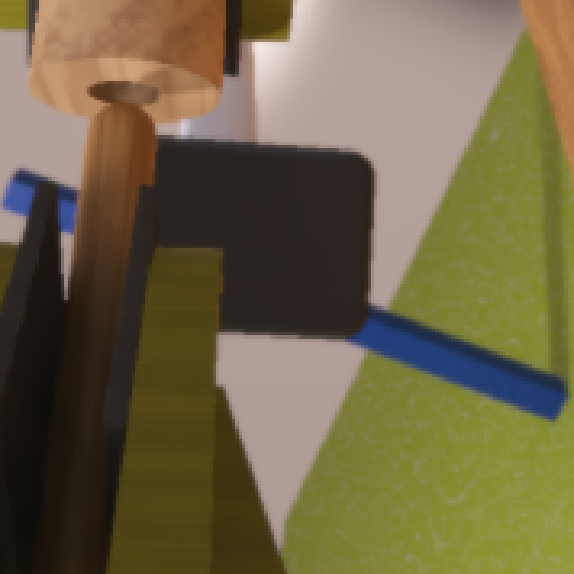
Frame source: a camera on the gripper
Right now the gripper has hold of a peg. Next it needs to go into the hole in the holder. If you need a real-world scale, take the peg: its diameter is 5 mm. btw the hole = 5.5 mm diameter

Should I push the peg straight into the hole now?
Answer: Yes. It's lined up and straight, so push it straight in.
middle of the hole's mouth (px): [125, 93]
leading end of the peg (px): [125, 104]
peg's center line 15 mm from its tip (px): [101, 319]
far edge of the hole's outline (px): [124, 105]
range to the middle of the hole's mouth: 7.7 cm
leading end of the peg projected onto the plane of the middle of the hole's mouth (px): [126, 93]
